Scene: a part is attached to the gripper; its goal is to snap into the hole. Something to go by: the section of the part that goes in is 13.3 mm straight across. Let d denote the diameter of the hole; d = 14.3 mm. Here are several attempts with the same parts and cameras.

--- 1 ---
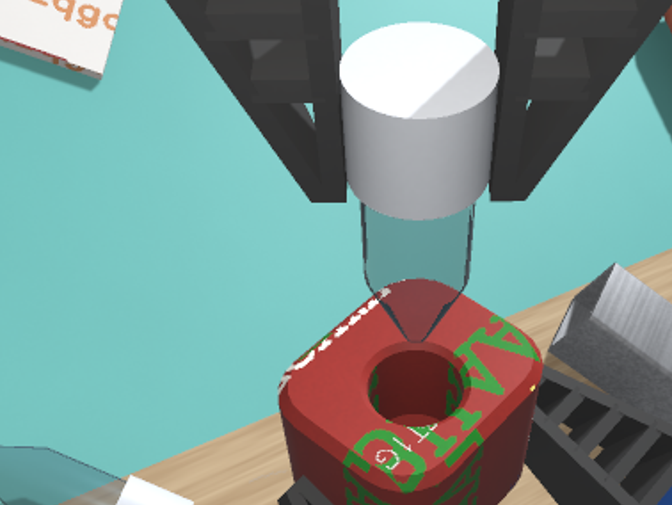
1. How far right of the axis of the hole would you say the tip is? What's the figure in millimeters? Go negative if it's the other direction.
0.0

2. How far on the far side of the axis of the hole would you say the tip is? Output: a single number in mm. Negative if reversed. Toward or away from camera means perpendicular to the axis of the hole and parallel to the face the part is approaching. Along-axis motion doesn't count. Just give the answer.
0.0
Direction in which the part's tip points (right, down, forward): [0.00, 0.55, 0.84]

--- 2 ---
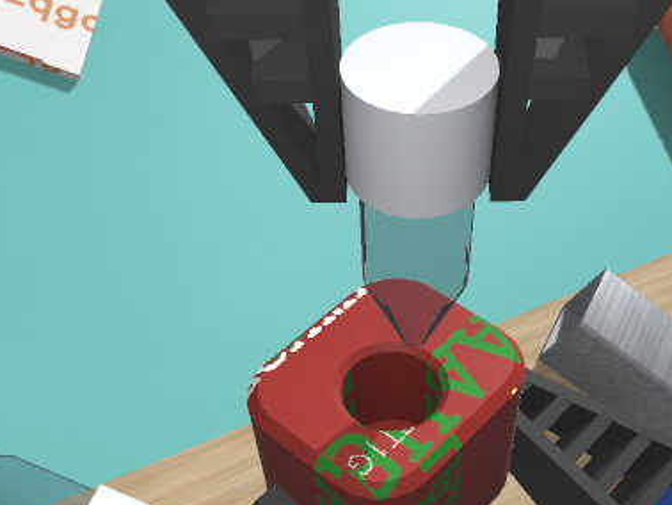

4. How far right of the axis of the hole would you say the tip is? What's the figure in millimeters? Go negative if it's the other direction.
3.3

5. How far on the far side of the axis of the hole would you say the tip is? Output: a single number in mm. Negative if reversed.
3.2
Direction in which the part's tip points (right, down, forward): [0.00, 0.57, 0.82]

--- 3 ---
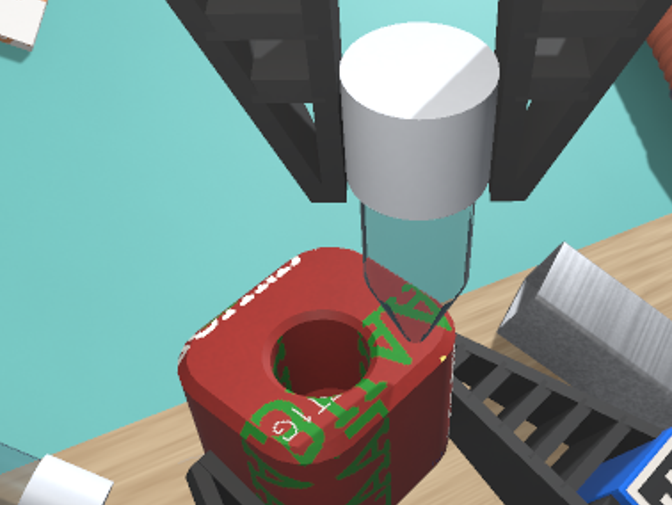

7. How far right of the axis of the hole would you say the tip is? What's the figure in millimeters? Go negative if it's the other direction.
13.4

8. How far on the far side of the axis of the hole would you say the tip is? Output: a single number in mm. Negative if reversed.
-1.2
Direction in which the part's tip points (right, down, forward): [0.00, 0.54, 0.84]

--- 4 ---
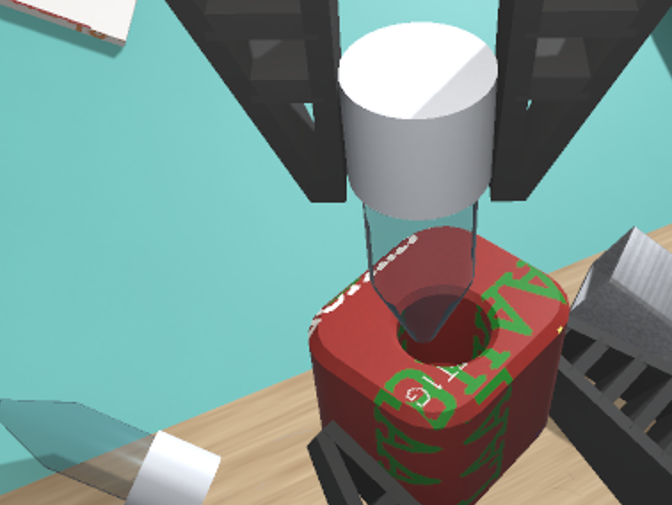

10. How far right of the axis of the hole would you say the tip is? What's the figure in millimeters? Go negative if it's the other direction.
-3.0

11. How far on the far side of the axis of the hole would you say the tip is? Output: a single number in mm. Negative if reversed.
-8.3
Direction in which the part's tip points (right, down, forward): [0.03, 0.55, 0.84]

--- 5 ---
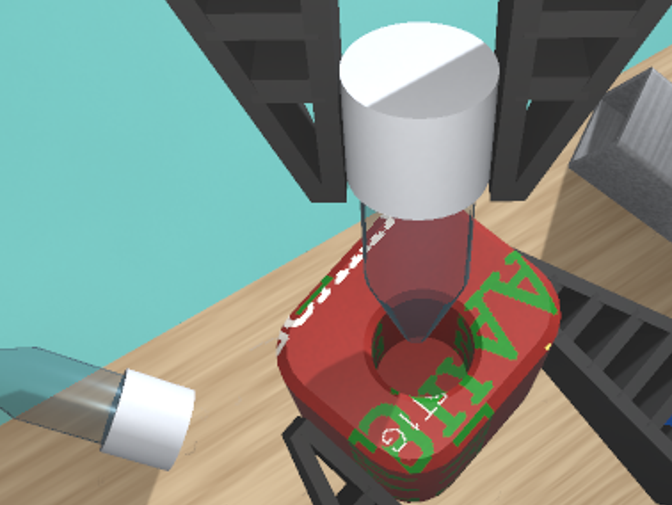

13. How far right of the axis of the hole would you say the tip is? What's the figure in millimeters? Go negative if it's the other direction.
-1.0

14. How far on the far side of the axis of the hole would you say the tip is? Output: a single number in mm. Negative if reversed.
1.3
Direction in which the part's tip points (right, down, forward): [0.00, 0.55, 0.84]

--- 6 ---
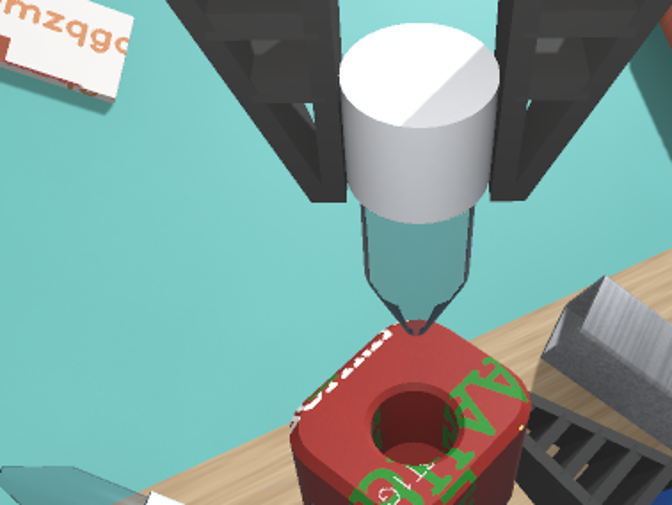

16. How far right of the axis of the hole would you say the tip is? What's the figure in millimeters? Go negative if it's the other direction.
0.0

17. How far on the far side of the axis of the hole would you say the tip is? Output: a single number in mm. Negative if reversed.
0.0
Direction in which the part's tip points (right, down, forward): [0.00, 0.50, 0.86]

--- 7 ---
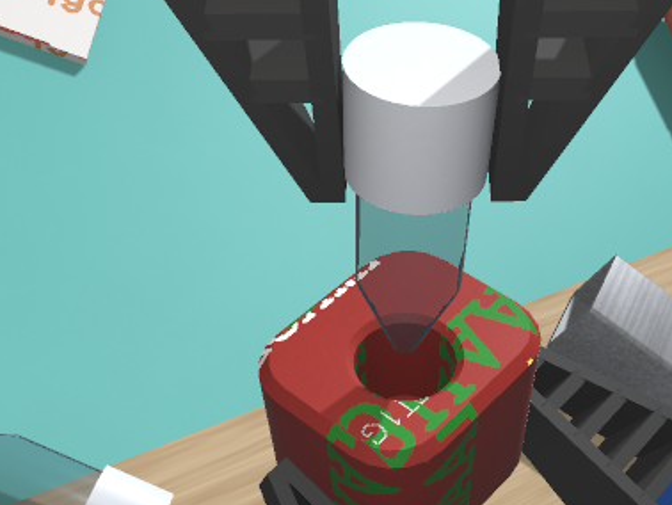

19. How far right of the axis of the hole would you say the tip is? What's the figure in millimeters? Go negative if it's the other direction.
0.0

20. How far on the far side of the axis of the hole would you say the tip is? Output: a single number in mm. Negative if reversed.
-0.1
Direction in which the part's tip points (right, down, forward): [-0.04, 0.61, 0.79]

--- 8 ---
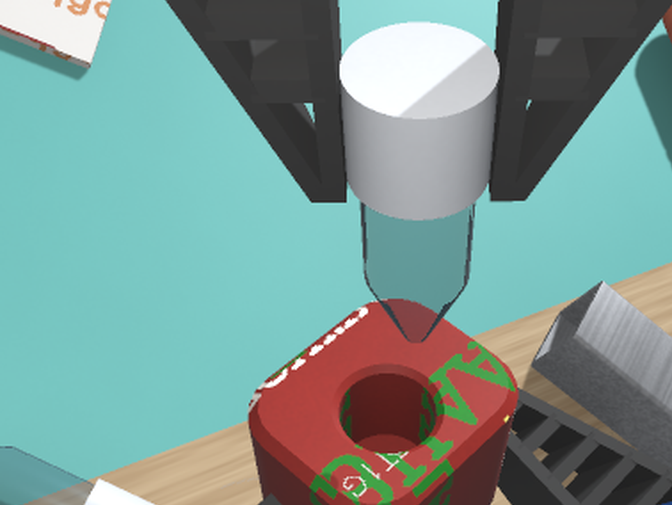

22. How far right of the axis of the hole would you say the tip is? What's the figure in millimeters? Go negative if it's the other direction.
3.4

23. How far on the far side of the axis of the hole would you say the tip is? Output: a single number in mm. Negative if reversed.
4.5
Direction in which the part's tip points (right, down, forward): [0.00, 0.55, 0.84]
